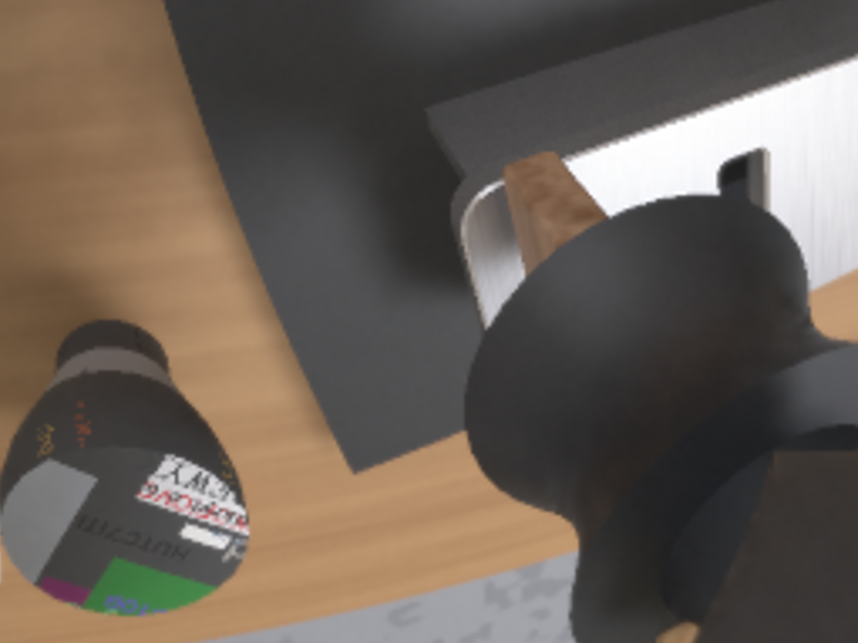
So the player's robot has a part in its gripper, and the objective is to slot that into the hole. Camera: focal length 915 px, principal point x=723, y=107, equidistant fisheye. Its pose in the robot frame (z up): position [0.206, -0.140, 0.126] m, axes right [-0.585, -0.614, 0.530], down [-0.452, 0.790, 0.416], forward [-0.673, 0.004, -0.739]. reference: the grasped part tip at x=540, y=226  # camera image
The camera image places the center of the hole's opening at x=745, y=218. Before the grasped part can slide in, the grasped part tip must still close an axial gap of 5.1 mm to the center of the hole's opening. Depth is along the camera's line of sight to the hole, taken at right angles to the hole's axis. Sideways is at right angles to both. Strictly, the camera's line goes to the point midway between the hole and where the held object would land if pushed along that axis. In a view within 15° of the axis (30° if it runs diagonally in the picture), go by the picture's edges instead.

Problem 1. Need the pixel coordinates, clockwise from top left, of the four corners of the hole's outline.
x=720, y=165, x=766, y=147, x=768, y=264, x=725, y=283

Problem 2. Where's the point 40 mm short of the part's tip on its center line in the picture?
x=739, y=483

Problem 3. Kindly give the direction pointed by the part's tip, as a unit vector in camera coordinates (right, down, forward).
[-0.53, -0.42, 0.74]

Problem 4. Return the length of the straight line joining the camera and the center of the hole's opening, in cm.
12.3 cm

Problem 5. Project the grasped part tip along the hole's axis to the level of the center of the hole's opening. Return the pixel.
x=523, y=202

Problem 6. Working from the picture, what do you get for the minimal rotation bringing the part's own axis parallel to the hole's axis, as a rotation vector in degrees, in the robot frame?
[0, 0, 0]

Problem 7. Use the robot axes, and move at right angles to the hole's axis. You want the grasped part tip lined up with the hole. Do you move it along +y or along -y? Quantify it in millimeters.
-y, 12 mm

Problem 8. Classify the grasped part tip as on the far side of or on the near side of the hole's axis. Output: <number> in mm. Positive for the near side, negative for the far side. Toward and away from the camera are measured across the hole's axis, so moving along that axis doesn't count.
27

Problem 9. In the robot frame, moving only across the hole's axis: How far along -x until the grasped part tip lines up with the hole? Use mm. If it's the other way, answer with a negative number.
31

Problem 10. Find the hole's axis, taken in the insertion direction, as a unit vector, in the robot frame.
[0.00, 0.00, -1.00]

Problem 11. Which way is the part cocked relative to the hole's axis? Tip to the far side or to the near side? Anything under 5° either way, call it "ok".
ok
